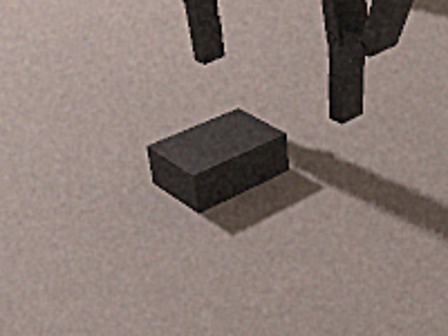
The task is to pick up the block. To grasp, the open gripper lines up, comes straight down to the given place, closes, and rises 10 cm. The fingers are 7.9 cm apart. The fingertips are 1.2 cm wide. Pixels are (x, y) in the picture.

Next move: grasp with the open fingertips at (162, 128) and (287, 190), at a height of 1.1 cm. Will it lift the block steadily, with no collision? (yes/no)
yes
